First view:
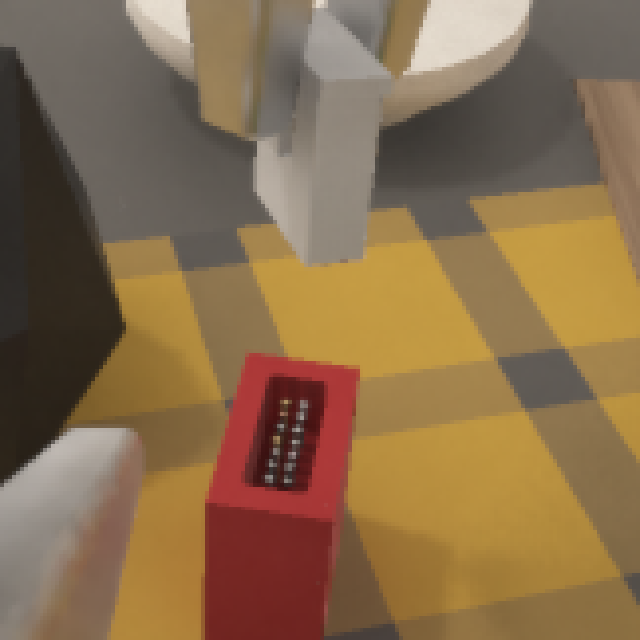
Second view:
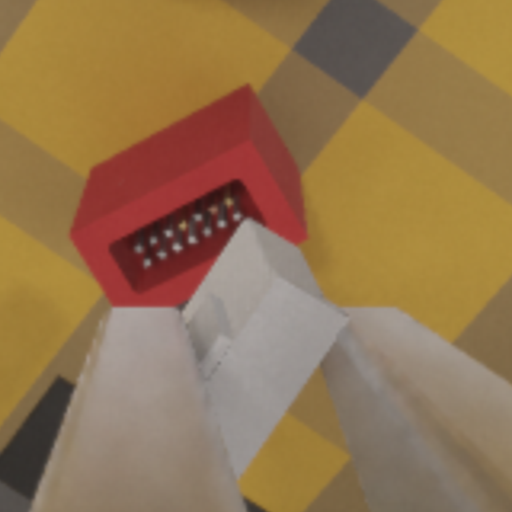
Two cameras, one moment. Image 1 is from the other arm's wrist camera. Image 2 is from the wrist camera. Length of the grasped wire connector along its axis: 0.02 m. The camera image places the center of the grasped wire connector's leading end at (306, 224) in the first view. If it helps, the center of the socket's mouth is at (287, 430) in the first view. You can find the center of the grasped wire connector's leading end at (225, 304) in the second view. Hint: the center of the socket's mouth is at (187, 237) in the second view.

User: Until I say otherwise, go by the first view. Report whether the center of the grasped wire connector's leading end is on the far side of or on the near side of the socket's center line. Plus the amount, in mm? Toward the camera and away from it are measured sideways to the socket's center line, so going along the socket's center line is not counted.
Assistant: 5.4 mm to the far side

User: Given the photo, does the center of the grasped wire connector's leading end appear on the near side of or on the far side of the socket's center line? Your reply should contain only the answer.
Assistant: Far side

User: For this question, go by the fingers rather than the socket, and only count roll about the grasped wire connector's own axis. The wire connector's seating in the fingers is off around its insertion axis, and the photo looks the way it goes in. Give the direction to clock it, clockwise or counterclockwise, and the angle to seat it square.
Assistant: counterclockwise, 31.7°

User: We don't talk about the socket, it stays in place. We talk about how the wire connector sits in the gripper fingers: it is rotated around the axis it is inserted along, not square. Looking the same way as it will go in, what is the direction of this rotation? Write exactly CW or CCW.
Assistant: CW

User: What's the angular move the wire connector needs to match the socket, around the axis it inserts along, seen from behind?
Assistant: 27.4 degrees clockwise

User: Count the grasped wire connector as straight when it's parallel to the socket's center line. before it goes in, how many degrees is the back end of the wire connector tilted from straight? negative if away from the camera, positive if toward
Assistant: -7.5°

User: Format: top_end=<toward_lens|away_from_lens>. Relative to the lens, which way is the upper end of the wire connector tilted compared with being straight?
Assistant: top_end=away_from_lens
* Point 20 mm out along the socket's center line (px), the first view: (296, 293)
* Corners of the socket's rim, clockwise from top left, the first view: (269, 373), (329, 382), (307, 494), (240, 484)
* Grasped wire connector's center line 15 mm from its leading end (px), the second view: (244, 364)
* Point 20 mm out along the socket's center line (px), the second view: (180, 308)
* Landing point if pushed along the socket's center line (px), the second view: (228, 215)
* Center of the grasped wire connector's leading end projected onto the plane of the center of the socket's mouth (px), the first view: (294, 398)
